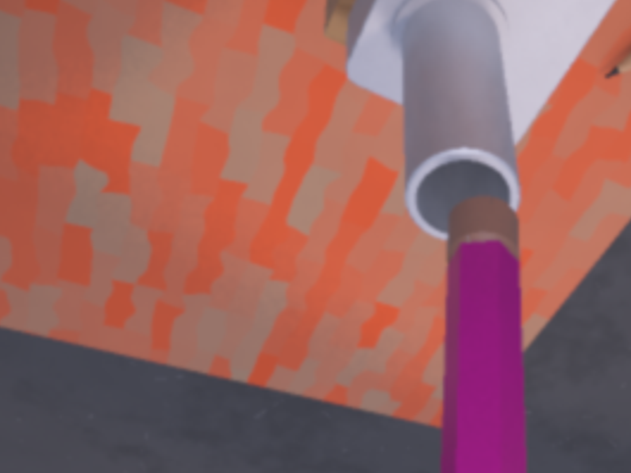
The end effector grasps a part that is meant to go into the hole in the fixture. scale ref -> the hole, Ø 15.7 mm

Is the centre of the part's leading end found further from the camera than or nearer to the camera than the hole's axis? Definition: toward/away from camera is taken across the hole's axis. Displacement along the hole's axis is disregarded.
Nearer

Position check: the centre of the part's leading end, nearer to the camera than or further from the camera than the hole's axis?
Nearer

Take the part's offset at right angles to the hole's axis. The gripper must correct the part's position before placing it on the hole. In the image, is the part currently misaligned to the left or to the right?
To the right

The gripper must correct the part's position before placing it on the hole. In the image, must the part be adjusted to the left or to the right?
To the left

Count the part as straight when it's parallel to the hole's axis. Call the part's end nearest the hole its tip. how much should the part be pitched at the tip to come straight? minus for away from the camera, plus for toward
-2°

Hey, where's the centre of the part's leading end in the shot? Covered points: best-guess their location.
[483, 218]

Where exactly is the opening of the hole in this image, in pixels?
[463, 199]

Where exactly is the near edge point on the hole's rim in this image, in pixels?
[459, 159]

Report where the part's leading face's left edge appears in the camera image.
[454, 220]

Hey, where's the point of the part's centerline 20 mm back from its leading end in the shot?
[483, 322]

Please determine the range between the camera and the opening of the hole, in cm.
14.4 cm

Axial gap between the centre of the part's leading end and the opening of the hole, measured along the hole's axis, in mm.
11.5 mm

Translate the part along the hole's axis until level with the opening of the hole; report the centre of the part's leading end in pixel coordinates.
[478, 168]
